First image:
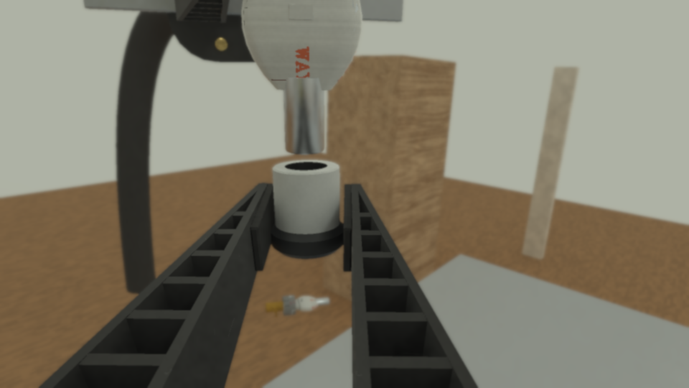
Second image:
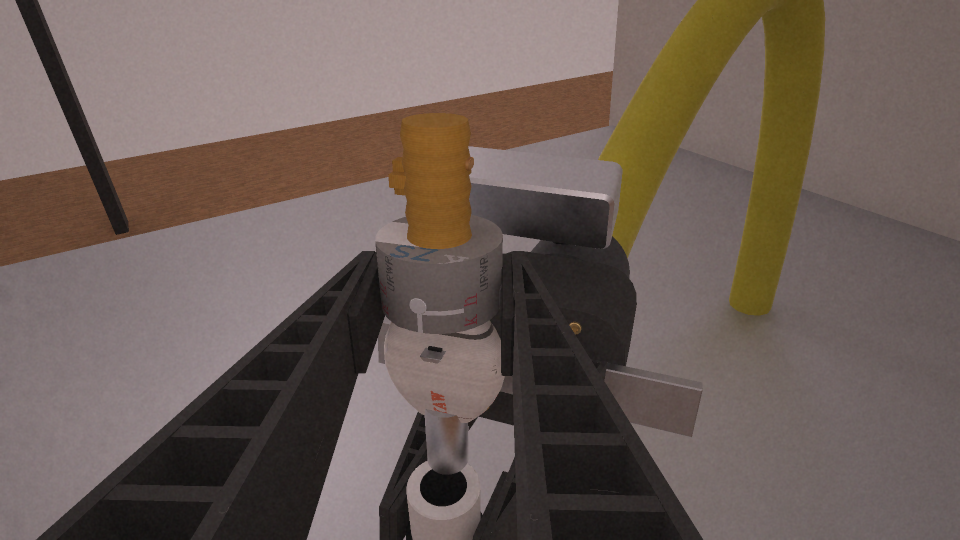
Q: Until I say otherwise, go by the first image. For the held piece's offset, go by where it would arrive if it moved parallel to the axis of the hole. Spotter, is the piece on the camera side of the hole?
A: Yes
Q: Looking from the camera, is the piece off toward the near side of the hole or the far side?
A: Near side
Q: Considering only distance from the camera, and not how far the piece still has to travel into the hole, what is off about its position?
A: It is too close to the camera
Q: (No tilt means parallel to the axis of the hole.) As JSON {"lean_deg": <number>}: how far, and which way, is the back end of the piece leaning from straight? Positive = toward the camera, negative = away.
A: {"lean_deg": 4}
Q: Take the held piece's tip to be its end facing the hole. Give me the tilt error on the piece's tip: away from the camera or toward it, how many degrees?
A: Away from the camera, 4°
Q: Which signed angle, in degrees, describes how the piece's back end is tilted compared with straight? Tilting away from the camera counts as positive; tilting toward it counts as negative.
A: -4°
